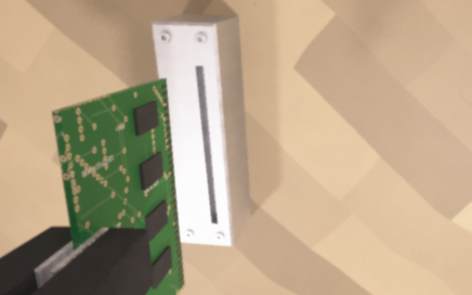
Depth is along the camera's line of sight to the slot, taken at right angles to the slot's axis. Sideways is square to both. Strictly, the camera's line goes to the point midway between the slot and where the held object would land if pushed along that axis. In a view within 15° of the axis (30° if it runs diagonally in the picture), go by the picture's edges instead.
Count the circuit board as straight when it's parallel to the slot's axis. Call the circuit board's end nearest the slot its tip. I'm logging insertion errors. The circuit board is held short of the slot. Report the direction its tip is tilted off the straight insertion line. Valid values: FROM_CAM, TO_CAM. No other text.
FROM_CAM

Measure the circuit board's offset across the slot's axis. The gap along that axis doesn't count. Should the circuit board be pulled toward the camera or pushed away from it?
pushed

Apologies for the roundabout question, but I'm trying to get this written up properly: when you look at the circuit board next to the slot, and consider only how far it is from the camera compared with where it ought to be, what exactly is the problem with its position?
It's too close to the camera
